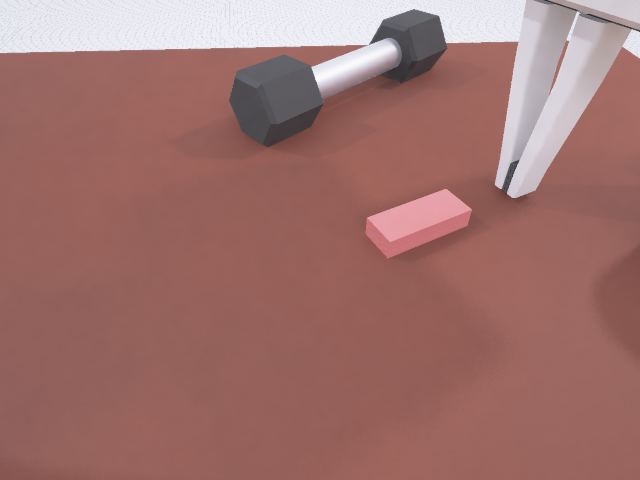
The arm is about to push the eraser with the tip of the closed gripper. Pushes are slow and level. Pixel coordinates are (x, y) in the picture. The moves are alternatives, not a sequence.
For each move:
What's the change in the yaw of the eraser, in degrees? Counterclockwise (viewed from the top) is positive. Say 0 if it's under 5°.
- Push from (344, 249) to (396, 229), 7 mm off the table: 0
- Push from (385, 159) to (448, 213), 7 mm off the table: -39
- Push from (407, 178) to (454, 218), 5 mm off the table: -43
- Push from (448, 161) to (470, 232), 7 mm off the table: -44
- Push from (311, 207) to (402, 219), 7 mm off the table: 18
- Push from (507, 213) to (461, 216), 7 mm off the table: 0
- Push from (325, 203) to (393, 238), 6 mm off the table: 40
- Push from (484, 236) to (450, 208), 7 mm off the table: 31
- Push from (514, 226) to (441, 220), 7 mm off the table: 21
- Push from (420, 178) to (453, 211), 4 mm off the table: -33
